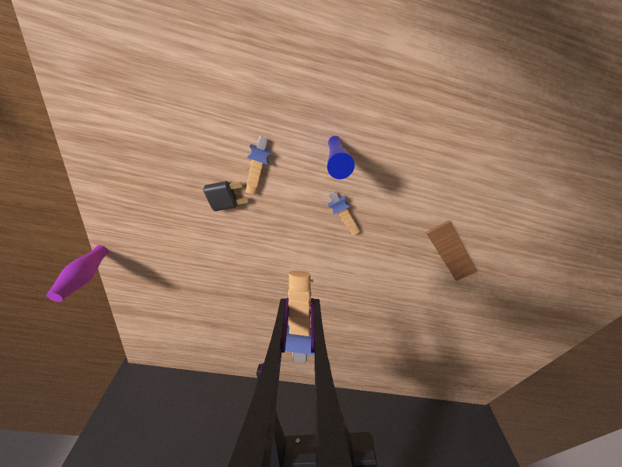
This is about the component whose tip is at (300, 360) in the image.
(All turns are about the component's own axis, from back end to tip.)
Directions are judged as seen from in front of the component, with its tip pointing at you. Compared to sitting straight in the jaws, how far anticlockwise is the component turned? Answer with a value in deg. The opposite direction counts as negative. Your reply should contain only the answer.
8.8
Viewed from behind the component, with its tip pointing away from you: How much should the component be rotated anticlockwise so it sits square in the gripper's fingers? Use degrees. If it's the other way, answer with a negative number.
8.8
